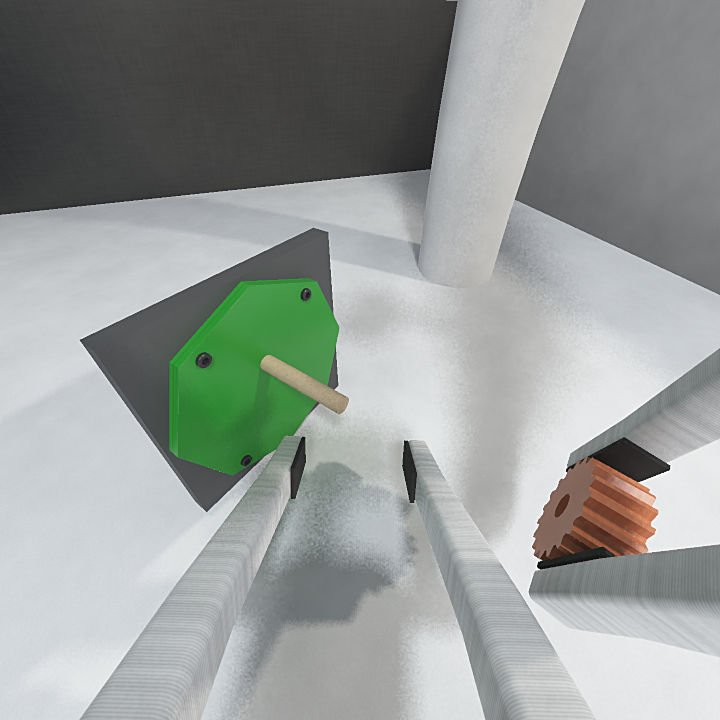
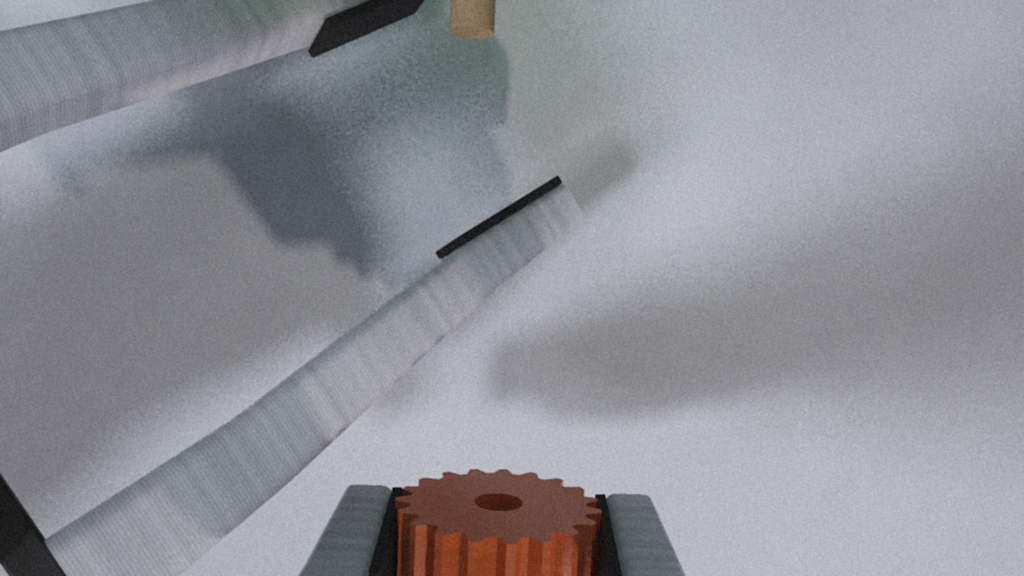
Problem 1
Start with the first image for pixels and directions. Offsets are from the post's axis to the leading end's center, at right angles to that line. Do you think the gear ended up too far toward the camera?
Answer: No

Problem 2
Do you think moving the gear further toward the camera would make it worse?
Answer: No

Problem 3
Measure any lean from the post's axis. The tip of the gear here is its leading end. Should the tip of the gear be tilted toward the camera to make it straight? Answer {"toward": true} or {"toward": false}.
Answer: {"toward": false}

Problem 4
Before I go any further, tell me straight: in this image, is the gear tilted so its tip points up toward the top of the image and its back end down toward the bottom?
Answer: Yes

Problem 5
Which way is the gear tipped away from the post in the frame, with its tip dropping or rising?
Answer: rising

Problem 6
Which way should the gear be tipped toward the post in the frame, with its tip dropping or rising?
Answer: dropping

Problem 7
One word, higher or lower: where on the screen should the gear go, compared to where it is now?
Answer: lower

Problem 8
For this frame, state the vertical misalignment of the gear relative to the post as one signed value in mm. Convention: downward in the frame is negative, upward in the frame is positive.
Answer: +6.3 mm

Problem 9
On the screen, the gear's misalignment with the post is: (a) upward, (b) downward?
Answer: (a) upward
